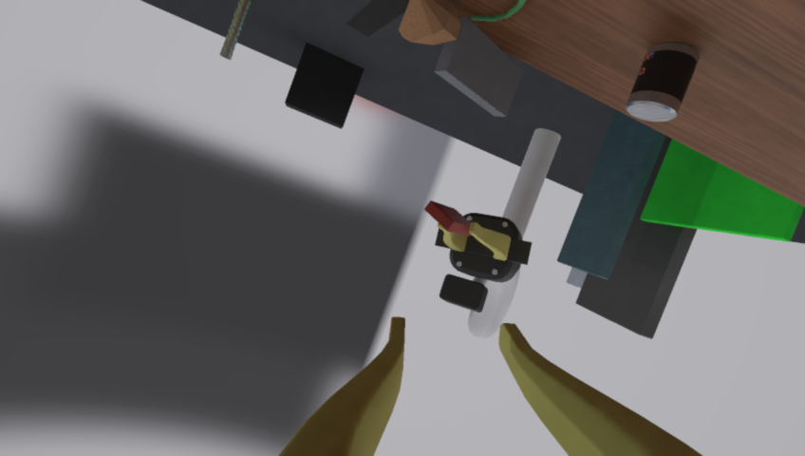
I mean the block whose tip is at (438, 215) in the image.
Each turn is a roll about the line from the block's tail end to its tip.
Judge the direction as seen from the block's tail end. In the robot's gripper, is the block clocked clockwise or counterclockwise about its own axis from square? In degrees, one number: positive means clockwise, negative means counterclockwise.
-30
